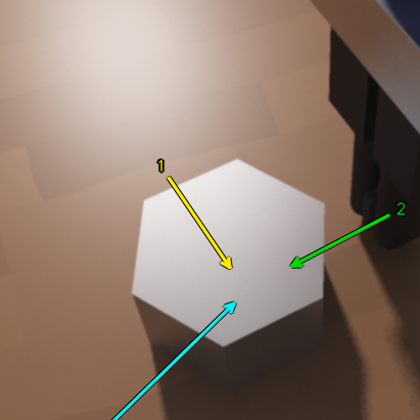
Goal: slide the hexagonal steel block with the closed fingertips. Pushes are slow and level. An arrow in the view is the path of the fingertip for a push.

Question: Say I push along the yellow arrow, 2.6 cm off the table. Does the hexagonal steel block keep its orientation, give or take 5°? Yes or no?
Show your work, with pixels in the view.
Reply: The push goes from (168, 177) to (229, 267).
In the view, it goes mostly down.
The center of mass is at (234, 276). Projected to the push's height, it's at (234, 271).
The push's line passes through the center of mass.
Pushing down, through the center of mass, slides it with almost no turn.
Answer: Yes
